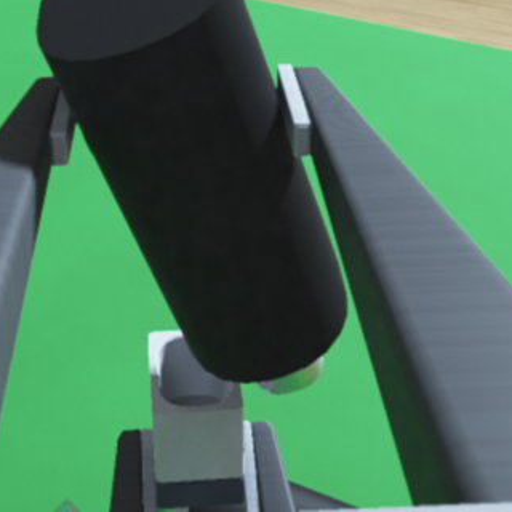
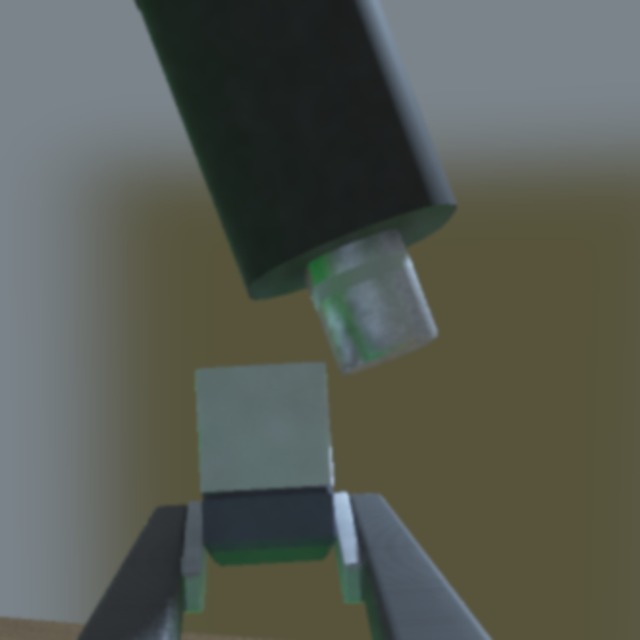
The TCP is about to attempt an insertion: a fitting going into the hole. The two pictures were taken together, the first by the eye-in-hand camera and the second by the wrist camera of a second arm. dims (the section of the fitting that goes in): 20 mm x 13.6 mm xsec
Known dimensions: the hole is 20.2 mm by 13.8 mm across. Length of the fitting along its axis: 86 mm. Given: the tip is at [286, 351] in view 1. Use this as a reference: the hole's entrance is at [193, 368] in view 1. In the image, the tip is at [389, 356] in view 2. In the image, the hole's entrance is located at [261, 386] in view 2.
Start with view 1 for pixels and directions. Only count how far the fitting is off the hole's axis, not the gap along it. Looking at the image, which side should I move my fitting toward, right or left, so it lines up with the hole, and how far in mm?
Left, 18 mm
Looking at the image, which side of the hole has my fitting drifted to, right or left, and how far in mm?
Right, 18 mm
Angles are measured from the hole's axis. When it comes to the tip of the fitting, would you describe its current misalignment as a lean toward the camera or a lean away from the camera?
Away
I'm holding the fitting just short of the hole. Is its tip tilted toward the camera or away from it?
Away from the camera.
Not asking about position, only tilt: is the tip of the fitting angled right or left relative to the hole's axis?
Right
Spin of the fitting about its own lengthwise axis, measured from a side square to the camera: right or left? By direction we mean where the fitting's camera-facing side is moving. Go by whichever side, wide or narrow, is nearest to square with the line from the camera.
Left
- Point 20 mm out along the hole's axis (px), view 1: [190, 282]
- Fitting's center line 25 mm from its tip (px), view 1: [248, 263]
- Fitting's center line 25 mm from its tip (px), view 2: [325, 190]
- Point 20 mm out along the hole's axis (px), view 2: [253, 250]
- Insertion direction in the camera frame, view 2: [0.06, 0.99, -0.16]
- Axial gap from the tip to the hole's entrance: 3 mm
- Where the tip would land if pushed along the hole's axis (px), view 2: [390, 378]
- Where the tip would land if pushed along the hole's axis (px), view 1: [286, 364]
